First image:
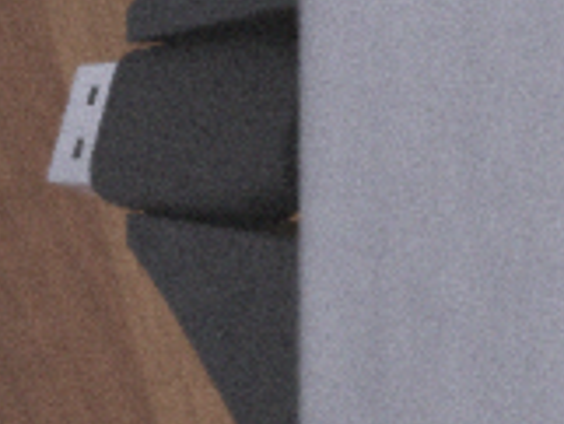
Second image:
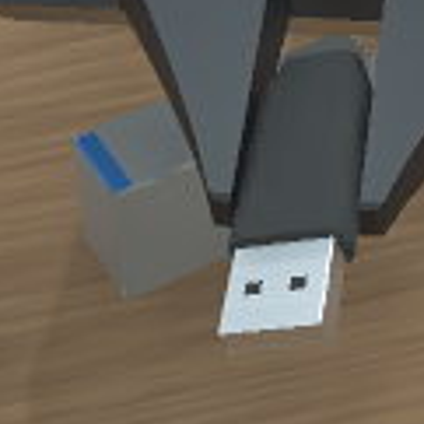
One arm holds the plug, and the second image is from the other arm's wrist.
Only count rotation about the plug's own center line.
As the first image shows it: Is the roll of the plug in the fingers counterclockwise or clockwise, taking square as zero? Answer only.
clockwise
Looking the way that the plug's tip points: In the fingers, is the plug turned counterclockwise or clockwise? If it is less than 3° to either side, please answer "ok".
clockwise
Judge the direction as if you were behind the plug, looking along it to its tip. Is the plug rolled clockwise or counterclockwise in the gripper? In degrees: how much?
17° clockwise
